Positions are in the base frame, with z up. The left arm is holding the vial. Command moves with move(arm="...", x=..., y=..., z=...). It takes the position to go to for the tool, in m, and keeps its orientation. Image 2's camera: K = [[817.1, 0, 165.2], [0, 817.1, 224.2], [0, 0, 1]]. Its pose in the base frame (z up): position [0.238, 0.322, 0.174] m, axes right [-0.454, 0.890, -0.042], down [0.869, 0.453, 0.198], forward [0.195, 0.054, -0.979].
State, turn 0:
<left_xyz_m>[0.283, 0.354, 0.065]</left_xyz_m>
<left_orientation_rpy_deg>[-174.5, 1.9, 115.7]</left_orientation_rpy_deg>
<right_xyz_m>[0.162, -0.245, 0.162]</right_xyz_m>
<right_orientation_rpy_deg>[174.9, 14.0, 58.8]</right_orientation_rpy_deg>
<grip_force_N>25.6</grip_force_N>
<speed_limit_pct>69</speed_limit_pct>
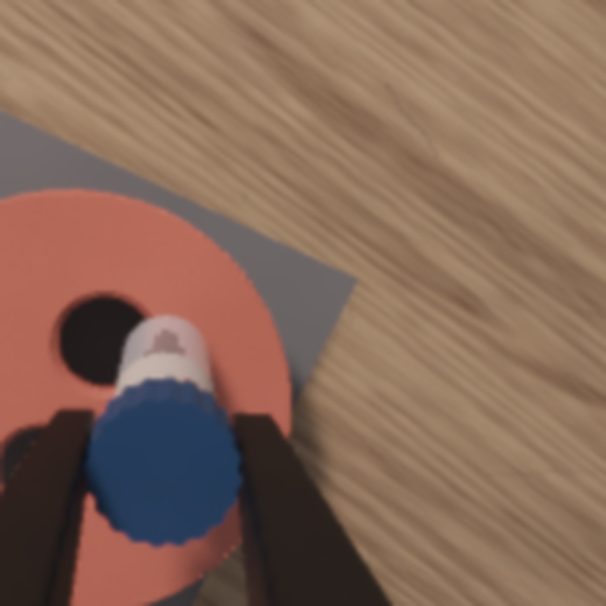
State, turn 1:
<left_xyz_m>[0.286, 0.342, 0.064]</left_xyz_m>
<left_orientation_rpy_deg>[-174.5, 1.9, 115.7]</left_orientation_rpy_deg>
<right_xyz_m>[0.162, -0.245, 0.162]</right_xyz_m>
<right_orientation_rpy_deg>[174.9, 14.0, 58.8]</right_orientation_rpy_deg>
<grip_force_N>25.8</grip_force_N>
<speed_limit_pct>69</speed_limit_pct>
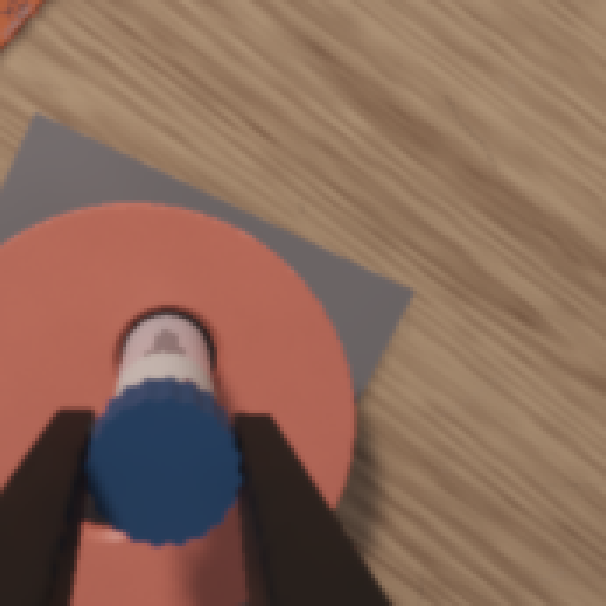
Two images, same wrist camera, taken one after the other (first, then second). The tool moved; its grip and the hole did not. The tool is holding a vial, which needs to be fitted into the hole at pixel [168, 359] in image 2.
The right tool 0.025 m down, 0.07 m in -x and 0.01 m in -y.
move(arm="right", x=0.092, y=-0.255, z=0.137)

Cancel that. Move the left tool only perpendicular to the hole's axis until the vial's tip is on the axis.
move(arm="left", x=0.287, y=0.343, z=0.064)
